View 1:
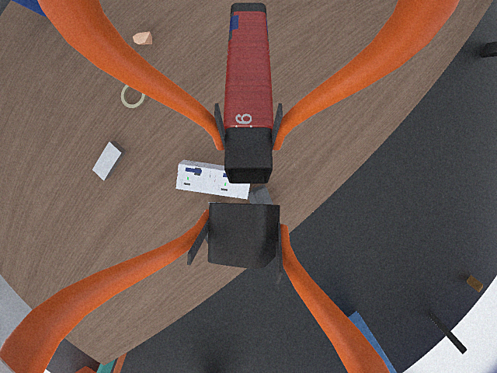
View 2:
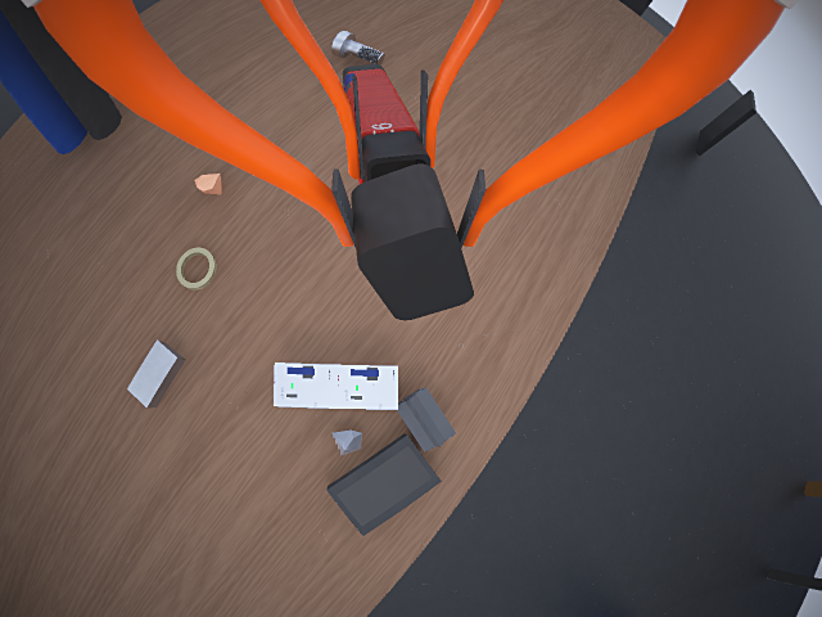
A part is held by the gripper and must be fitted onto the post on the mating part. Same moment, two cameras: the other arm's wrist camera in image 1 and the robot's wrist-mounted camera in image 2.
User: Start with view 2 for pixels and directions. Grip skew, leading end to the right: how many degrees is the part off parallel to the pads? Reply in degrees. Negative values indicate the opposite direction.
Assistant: -9

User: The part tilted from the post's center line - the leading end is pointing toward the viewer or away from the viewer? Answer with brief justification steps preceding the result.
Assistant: If it were straight, the part would be seen about 39° from end-on
It's seen about 45° from end-on
Its tail end leans 45 - 39 = 6° away from the viewer, so its leading end points toward the viewer
Final answer: Toward

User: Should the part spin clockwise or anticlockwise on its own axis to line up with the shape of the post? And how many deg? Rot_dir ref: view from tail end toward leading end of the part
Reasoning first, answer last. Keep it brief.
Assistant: Across its leading end, its midline runs from (368, 229) to (445, 203)
Matched to the post, that would run from (366, 220) to (446, 212)
So it's rolled about 18° anticlockwise
Final answer: Clockwise, 18°

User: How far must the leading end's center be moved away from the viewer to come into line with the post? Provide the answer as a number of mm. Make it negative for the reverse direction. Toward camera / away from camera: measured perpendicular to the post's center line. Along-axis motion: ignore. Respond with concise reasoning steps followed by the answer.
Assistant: View 2: leading end at (406, 216), post at (399, 197)
View 1: leading end at (248, 204), post at (248, 176)
Let g be the gap along the axis, d the offset away from view 2's camera, and s the offset to the right in view 2
s ≈ 0.3 mm
In view 2 it looks 6.1 mm out along the axis: 0.58 g + 0.81 d = 6.1
In view 1 it looks 12.5 mm out along the axis: 0.97 g + 0.23 d - 0.06 s = 12.5
Solving: g = 13.4 mm, d = -2.1 mm
Final answer: 2.1

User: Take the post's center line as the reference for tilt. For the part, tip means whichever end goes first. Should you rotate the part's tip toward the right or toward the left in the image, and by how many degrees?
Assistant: Toward the left, 3°

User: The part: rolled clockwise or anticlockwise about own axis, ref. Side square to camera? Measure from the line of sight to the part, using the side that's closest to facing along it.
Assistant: Anticlockwise

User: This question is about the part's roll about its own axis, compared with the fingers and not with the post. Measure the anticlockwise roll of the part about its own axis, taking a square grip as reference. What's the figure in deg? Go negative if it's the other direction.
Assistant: 17

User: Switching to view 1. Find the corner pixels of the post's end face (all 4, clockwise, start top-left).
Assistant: (223, 167), (273, 167), (267, 183), (229, 183)

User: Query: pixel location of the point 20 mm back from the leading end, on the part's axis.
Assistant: (246, 246)

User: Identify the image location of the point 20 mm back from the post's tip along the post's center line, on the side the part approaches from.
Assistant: (248, 218)

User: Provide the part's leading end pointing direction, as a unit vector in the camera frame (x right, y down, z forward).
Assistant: [0.03, -1.00, 0.08]

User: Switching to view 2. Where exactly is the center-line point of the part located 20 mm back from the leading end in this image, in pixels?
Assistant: (418, 266)

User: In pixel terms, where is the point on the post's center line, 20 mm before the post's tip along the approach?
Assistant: (411, 234)

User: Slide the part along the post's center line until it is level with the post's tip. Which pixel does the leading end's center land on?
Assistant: (398, 192)

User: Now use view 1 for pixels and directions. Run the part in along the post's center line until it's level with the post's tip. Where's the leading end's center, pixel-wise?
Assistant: (248, 175)
